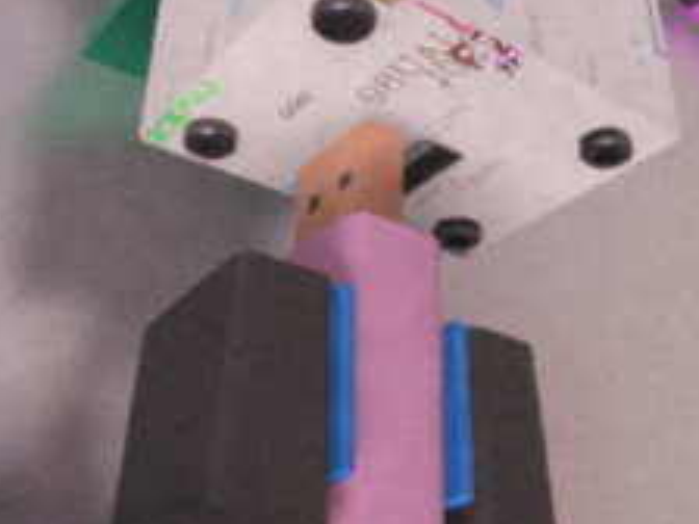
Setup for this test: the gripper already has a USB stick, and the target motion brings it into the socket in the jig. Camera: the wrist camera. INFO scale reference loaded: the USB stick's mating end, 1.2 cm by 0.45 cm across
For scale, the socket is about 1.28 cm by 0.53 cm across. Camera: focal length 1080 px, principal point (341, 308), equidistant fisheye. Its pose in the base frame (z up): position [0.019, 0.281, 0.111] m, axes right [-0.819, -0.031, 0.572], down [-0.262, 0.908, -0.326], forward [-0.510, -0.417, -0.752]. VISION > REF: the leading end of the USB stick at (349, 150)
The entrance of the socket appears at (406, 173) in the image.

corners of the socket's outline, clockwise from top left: (351, 189), (424, 138), (464, 155), (390, 204)
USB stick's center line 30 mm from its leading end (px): (342, 439)
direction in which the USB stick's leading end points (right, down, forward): [0.03, -0.91, 0.42]
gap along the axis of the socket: 2.0 mm
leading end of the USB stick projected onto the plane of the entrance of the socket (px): (350, 133)
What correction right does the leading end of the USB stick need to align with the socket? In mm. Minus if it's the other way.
5.9
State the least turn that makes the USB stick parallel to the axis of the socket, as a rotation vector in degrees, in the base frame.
[0, 0, 0]
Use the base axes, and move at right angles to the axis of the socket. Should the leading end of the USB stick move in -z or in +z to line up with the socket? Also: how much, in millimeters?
-z, 2.4 mm
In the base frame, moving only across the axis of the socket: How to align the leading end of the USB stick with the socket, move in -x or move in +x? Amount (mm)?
-x, 9.1 mm
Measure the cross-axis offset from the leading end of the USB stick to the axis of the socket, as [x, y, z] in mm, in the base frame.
[-9.1, 0.0, -2.4]
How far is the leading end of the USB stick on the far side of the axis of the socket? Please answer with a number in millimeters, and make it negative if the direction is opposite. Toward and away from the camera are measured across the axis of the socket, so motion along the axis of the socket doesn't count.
-7.3
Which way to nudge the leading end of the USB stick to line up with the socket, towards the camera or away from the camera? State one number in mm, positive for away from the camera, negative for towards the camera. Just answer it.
7.3
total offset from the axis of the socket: 9.4 mm
